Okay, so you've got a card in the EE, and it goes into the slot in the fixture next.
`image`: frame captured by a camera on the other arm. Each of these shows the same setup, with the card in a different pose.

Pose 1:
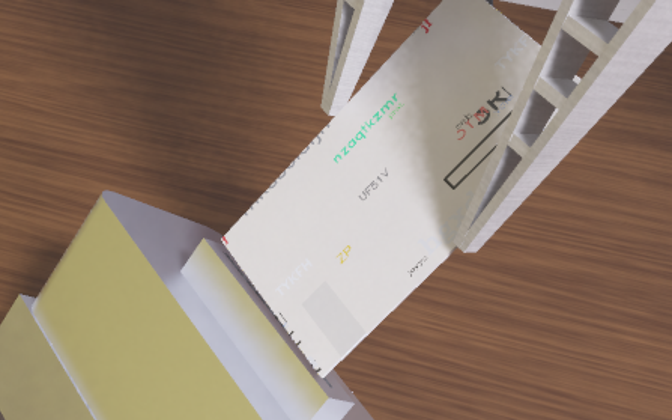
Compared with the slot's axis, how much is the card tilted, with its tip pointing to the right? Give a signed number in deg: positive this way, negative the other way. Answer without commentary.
-7
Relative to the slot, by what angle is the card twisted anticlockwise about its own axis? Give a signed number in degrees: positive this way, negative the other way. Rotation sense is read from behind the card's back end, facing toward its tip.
-2
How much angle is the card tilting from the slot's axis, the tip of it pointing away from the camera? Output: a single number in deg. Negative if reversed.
-6

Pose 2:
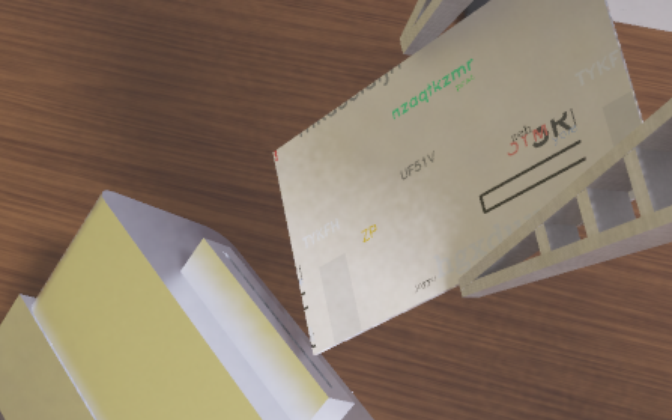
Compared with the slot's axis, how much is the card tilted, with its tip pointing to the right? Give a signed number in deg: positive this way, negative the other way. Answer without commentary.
-19
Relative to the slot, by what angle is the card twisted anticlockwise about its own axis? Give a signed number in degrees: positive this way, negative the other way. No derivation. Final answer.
0
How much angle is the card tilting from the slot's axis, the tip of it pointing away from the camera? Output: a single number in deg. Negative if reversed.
22

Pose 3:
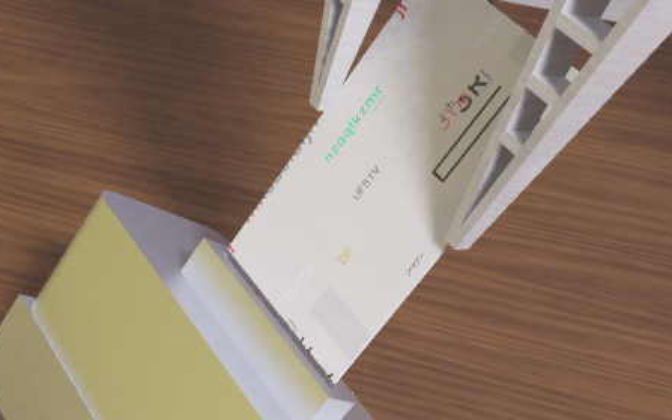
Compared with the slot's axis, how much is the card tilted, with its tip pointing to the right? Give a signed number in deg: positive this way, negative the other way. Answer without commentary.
0
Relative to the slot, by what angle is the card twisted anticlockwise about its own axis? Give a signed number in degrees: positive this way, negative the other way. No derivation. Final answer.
0
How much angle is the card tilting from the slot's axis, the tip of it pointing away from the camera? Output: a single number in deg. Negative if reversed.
0
